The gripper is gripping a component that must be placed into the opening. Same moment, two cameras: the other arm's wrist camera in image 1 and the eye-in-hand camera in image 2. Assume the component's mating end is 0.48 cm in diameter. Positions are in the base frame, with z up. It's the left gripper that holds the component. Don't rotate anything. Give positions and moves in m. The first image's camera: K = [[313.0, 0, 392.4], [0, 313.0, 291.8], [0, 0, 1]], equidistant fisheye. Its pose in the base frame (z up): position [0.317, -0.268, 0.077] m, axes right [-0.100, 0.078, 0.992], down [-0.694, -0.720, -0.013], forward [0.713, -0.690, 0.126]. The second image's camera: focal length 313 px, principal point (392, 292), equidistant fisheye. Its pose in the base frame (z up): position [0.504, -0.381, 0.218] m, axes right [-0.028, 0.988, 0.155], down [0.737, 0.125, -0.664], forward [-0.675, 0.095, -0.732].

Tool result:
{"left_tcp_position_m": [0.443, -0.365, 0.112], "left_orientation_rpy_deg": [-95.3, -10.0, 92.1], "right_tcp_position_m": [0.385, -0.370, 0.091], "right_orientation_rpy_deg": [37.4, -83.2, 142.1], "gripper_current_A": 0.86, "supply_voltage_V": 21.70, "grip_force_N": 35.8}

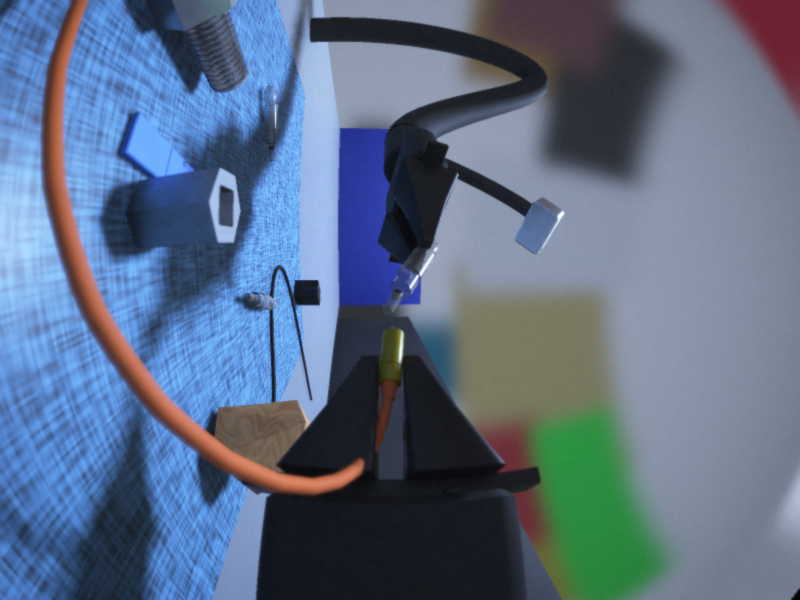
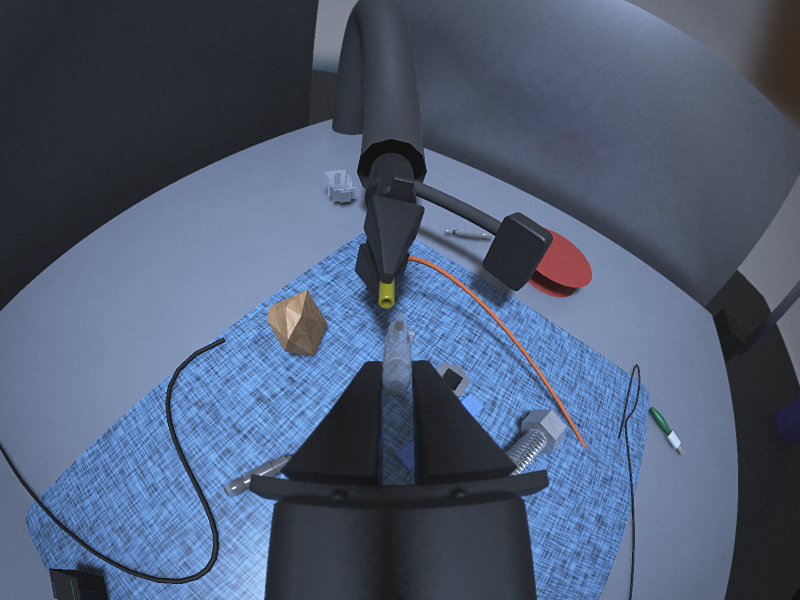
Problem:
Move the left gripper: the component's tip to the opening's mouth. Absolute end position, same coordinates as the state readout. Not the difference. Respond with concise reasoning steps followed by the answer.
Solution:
Now at [0.443, -0.365, 0.112]
Move by [-0.006, -0.007, 0.003]
x: 0.443 - 0.006 = 0.437
y: -0.365 - 0.007 = -0.372
z: 0.112 + 0.003 = 0.115
=> [0.437, -0.372, 0.115]

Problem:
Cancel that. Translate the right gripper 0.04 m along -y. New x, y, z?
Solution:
[0.385, -0.410, 0.091]
